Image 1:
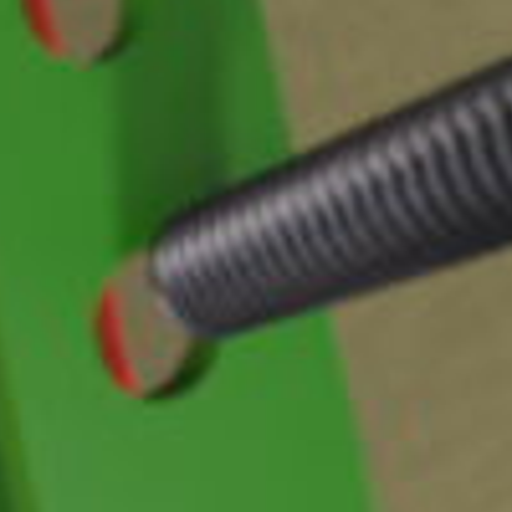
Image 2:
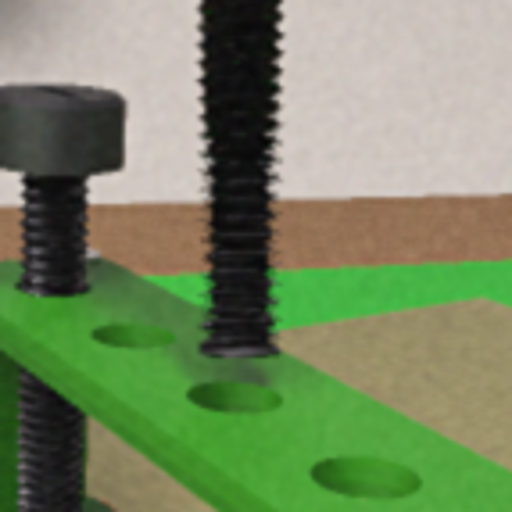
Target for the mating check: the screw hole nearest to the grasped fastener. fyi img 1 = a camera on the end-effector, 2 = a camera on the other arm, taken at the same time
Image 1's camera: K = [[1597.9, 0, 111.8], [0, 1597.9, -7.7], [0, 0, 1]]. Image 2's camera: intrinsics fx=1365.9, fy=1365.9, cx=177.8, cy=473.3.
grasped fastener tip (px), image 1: (203, 273)
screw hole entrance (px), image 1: (159, 325)
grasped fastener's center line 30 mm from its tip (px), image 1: (420, 188)
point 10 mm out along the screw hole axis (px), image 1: (220, 332)
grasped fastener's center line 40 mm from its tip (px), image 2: (240, 53)
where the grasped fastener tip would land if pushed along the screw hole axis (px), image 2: (237, 385)
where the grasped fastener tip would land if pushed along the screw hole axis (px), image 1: (176, 272)
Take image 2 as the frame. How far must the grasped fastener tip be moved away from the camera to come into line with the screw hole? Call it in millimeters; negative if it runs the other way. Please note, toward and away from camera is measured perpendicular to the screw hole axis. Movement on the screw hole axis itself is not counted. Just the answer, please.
-4.9
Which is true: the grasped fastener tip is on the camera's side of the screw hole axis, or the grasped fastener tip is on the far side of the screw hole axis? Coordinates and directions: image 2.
far side
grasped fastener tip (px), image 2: (239, 354)
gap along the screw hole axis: 4.5 mm
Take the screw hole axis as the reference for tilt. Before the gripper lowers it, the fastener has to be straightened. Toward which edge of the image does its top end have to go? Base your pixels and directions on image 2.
Right
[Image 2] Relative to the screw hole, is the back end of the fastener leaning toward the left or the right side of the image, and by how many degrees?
Toward the left side, 4 degrees
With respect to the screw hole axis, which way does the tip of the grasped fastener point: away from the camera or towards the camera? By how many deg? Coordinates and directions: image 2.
towards, 12°
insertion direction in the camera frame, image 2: [-0.05, 0.92, 0.38]
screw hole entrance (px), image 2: (234, 397)
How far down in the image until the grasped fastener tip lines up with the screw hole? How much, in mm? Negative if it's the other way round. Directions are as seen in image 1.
+4.7
